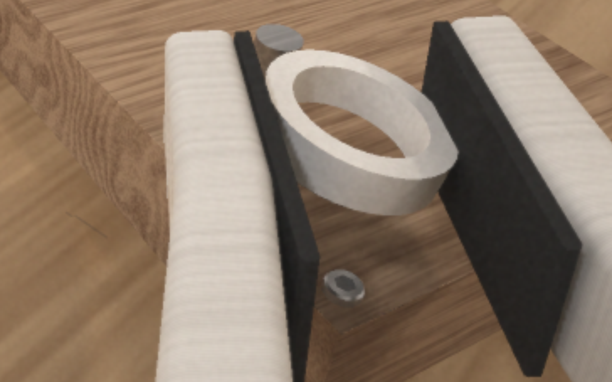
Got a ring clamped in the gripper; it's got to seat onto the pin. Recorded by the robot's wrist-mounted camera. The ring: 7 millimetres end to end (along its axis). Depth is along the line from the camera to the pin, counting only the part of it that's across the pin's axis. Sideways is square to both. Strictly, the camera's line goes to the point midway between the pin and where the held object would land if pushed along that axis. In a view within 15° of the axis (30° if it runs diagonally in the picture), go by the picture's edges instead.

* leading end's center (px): (342, 146)
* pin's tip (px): (279, 37)
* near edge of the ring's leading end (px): (331, 203)
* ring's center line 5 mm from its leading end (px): (356, 118)
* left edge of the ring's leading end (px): (250, 107)
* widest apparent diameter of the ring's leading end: 204 px
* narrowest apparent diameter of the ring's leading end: 103 px
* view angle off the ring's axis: 58°
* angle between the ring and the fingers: 91°
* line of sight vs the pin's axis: 58°
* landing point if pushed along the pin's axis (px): (338, 158)
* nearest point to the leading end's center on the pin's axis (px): (282, 26)
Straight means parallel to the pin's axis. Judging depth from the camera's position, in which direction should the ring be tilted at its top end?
Toward the camera's position
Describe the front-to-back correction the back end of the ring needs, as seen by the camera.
Leaning toward the camera
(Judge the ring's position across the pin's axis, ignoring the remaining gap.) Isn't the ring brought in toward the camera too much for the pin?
Yes
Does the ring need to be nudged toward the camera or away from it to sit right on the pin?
Away from it
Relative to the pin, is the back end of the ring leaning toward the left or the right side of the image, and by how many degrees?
Toward the right side, 8 degrees
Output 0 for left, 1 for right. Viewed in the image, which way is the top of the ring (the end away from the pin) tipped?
1
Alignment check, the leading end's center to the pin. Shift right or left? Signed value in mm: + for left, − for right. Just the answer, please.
+12.7
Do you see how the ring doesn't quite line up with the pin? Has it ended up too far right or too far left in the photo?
It's ended up too far right.
